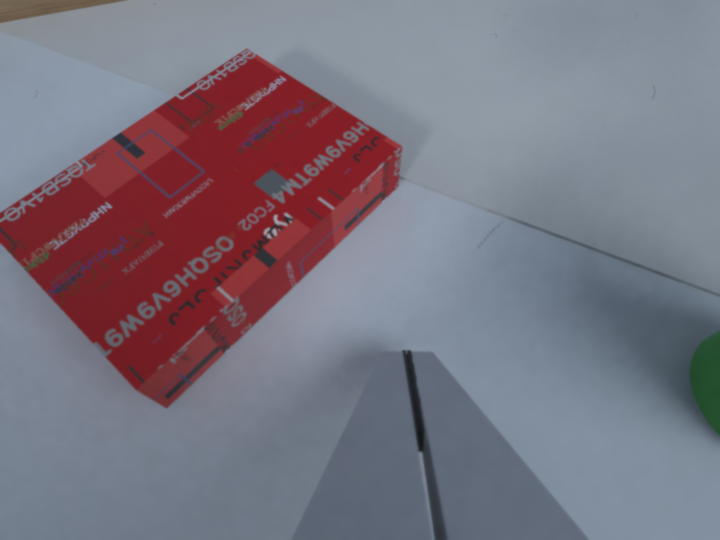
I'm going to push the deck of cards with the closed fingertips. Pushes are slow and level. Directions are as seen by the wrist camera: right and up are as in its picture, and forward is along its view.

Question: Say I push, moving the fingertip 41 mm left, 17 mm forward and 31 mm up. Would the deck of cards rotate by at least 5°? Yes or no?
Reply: No

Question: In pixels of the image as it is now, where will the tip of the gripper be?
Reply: (242, 225)

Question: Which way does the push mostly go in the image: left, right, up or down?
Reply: left
